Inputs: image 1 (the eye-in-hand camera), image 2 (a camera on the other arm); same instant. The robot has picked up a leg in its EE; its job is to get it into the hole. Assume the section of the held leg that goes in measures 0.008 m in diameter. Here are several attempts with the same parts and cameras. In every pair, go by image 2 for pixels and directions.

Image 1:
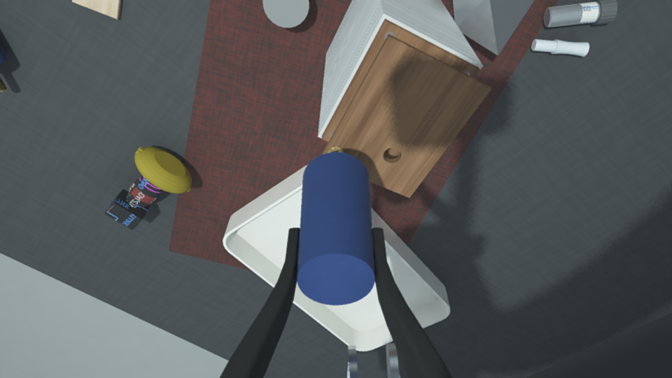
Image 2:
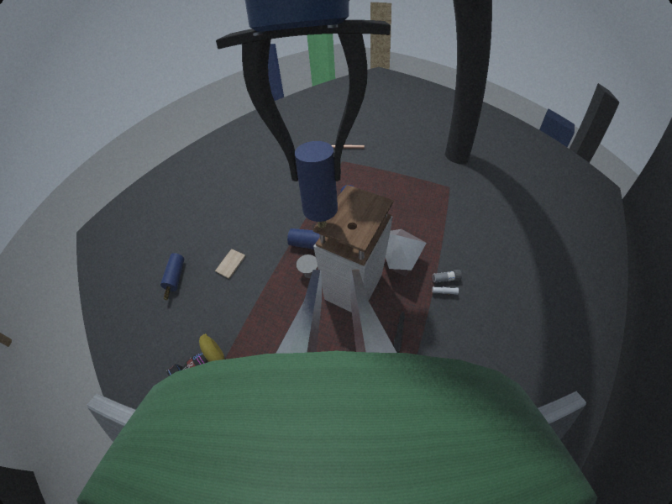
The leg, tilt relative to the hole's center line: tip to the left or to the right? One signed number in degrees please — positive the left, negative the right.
1.0

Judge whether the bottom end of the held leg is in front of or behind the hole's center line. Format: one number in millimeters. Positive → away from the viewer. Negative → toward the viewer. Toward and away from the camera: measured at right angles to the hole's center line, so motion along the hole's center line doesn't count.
4

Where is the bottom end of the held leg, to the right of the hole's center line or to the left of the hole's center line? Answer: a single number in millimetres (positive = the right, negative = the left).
-27

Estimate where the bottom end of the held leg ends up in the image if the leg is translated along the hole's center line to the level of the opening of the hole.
(322, 225)

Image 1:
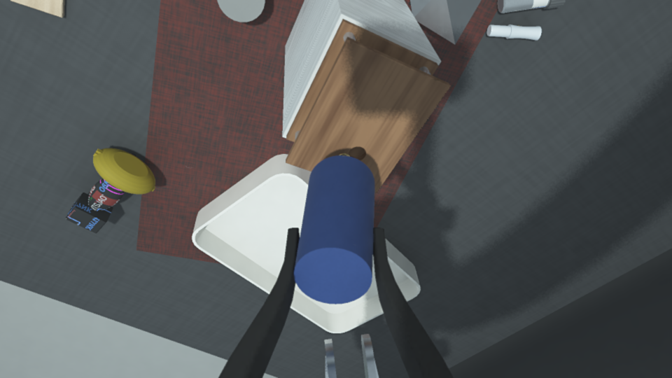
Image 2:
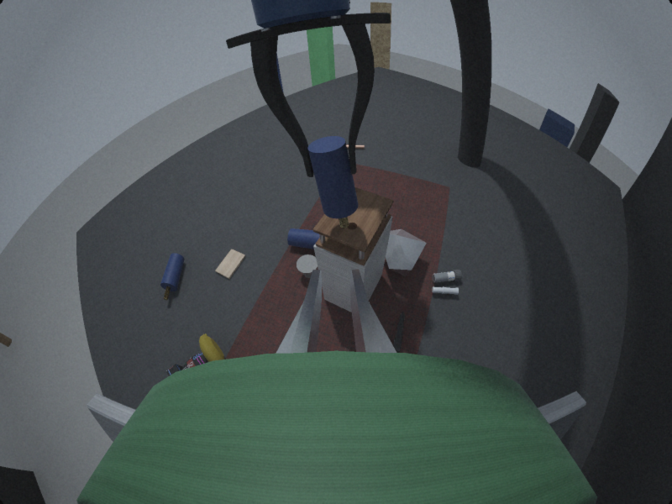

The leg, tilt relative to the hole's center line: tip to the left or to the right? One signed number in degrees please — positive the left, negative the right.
-7.7

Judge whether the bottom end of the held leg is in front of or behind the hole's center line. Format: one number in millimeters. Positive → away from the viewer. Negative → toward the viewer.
-1

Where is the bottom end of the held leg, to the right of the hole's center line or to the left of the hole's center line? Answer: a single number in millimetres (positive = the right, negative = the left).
-7

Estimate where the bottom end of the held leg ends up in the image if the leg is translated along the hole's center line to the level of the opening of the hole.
(344, 227)

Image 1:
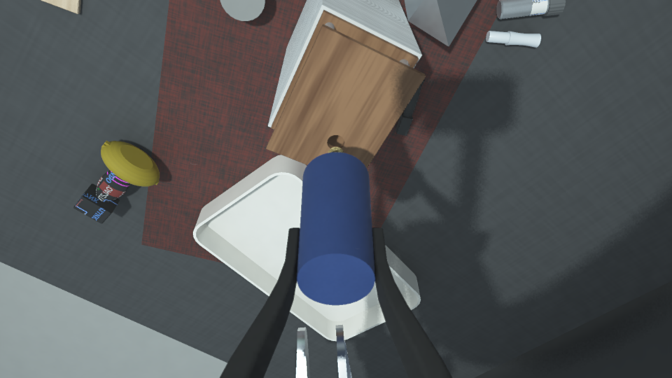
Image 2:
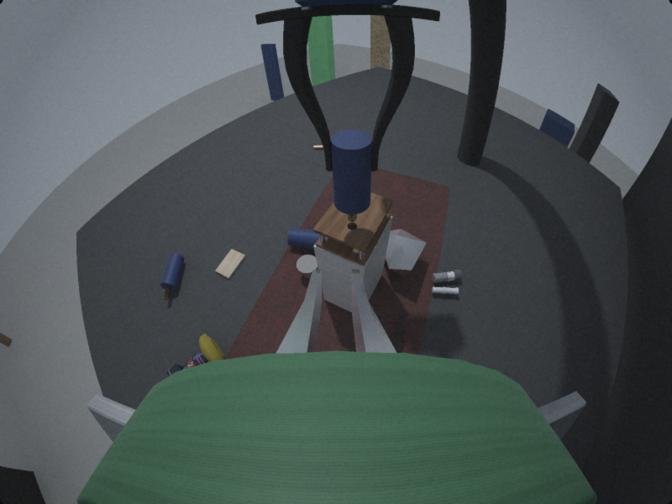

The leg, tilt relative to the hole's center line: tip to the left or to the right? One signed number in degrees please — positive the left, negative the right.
-0.1

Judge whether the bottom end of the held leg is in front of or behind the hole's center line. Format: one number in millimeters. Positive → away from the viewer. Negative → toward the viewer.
0

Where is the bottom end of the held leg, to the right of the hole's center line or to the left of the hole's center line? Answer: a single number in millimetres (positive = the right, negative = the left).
0

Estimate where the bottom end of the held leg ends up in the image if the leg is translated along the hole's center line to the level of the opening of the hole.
(352, 226)

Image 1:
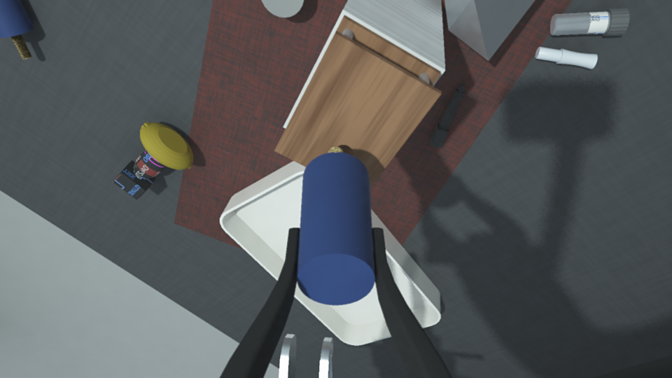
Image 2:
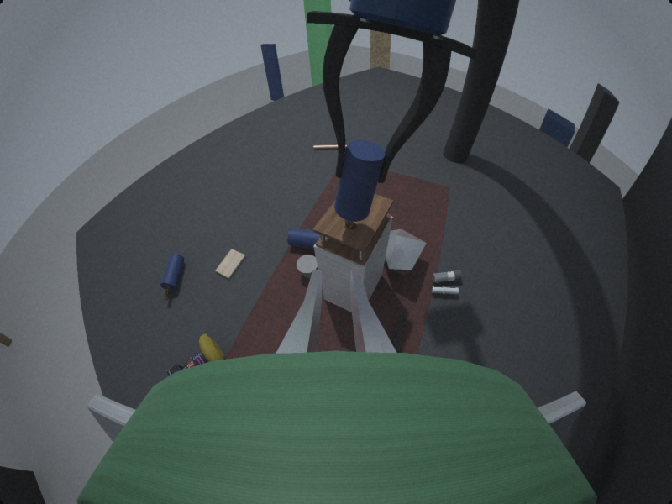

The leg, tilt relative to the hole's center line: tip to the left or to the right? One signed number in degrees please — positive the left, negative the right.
9.6

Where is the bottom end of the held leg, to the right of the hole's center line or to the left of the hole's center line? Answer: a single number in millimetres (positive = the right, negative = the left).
-4

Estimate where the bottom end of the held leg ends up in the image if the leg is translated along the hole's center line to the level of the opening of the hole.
(348, 226)
